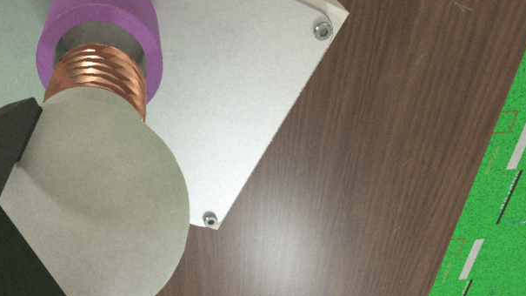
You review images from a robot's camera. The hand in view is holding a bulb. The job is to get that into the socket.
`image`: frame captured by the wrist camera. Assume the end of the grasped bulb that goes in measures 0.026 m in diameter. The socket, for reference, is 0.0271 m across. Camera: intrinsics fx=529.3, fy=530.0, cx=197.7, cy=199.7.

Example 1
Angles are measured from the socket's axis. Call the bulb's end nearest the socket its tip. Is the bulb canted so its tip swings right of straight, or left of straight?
Right
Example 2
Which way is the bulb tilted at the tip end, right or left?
Right
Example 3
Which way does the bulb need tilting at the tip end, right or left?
Left
